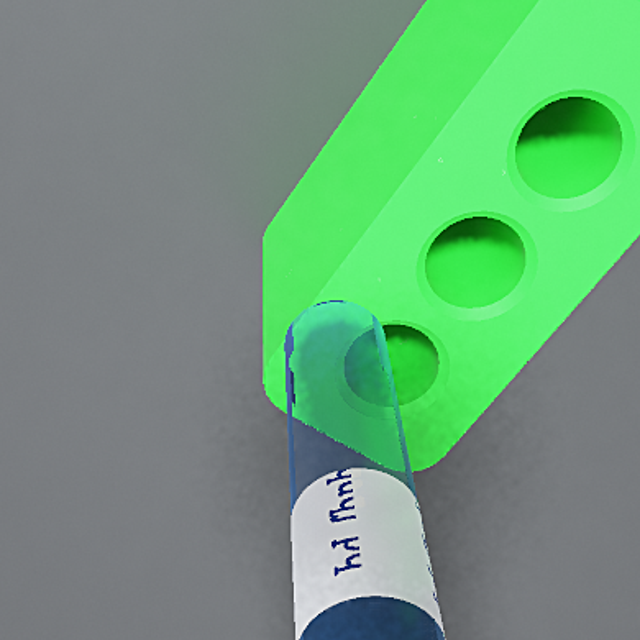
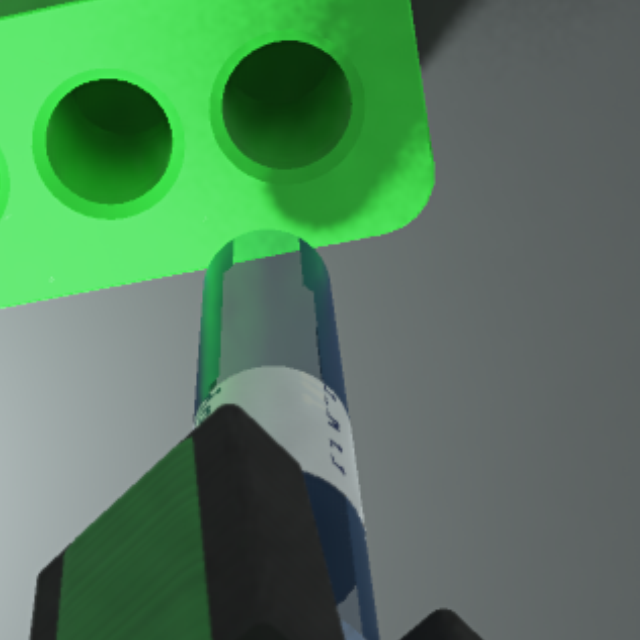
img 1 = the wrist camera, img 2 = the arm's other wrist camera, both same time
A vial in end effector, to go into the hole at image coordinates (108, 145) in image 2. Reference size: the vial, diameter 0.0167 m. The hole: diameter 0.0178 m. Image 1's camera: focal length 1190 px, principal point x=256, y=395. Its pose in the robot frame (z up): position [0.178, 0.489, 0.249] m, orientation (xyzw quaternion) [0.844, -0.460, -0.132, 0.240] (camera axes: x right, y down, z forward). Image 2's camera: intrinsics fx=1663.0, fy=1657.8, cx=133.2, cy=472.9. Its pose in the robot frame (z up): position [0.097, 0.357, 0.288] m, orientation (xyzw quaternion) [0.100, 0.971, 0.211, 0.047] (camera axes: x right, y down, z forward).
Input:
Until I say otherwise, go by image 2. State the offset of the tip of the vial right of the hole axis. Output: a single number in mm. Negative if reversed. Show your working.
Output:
Tip at x=266, y=287, hole at x=108, y=145
Gap along the axis ≈ 17.8 mm
Pushed straight in, it lands at x=263, y=248
Its miss has a component of 162.4 px right
Scale that way ≈ 7.15 px/mm
Offset = 162.4 / 7.15 = 22.7 mm
Final answer: 22.7

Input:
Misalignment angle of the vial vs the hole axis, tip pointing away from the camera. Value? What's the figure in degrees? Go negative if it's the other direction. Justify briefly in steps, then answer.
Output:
If it were straight, the vial would be seen about 19° from end-on
It's seen about 19° from end-on
Its tail end leans 19 - 19 = 0°
Final answer: 0

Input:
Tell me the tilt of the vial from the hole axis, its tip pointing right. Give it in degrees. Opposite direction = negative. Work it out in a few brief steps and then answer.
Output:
Tip at x=266, y=287
30 mm back along its center line: x=269, y=373
If it were straight, that would be at x=272, y=370
The difference has a component of 3.2 px left
At about 8.67 px/mm, that's 3.2 / 8.67 = 0.4 mm
Its tail end leans asin(0.4 / 30) = 1° that way, so its tip points right
Final answer: 1

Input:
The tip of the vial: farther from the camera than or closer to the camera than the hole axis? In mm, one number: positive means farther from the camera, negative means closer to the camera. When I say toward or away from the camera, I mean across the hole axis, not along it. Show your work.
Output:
Image 2: tip at x=266, y=287, hole at x=108, y=145
Image 1: tip at x=334, y=343, hole at x=476, y=267
Let g be the gap along the axis, d the offset away from image 2's camera, and s the offset to the right in image 2
s ≈ 22.7 mm
In image 2 it looks 12.5 mm out along the axis: 0.24 g + 0.95 d - 0.19 s = 12.5
In image 1 it looks 3.6 mm out along the axis: 0.46 g - 0.84 d + 0.28 s = 3.6
Solving: g = 18.0 mm, d = 13.1 mm
Final answer: 13.1
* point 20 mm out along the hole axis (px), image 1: x=496, y=321
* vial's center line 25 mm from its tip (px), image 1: x=344, y=423
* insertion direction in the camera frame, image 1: [0.00, -0.53, 0.85]
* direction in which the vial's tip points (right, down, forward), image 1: [0.00, -0.51, 0.86]
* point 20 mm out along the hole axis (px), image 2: x=98, y=183
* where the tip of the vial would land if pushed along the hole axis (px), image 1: x=329, y=294
